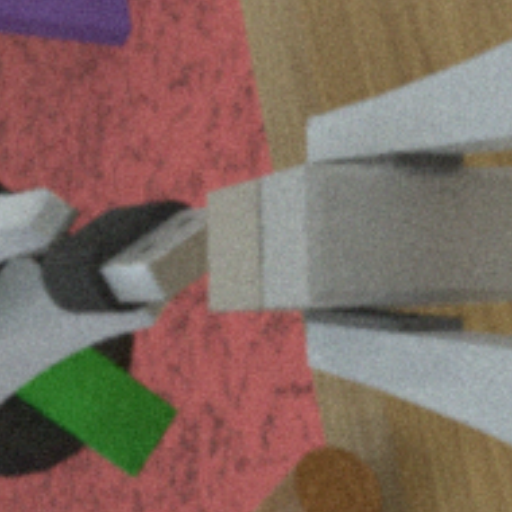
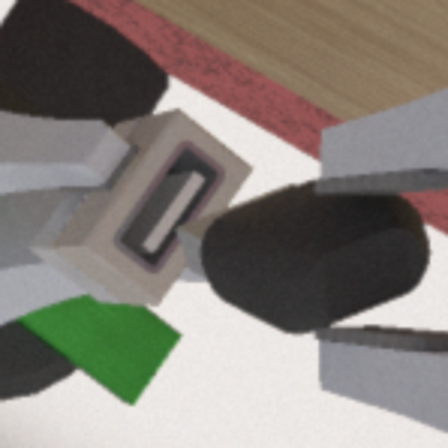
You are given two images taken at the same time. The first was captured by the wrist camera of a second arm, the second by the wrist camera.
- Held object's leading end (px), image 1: (200, 251)
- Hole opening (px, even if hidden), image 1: (301, 252)
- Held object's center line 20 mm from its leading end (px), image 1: (122, 257)
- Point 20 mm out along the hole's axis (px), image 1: (226, 264)
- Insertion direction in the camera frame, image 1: [0.30, -0.07, -0.95]
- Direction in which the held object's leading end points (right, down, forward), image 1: [0.42, -0.04, -0.91]
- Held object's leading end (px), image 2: (241, 227)
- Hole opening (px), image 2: (169, 206)
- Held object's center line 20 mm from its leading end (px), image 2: (311, 252)
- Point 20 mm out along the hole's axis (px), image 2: (235, 200)
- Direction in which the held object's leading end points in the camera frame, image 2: [-0.23, -0.13, 0.96]
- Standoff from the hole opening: 22 mm
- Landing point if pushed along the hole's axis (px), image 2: (168, 231)
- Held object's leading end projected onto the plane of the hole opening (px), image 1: (279, 236)
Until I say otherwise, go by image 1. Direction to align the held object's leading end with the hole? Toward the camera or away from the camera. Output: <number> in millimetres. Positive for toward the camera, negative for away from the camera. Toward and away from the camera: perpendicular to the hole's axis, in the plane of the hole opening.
-2
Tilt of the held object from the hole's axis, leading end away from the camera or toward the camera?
Away
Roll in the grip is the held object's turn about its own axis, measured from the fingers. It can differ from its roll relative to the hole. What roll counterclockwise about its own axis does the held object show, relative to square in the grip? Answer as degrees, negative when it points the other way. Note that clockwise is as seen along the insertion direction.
+21
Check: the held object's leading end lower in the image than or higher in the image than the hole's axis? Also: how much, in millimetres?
Higher, 2 mm
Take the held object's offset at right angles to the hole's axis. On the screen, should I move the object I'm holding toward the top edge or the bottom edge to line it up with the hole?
bottom
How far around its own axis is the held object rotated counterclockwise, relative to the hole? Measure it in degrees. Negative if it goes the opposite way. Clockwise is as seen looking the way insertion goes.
-33
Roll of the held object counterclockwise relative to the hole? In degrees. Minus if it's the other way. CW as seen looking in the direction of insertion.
-33
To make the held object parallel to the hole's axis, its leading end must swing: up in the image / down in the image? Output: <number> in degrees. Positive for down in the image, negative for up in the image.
-3
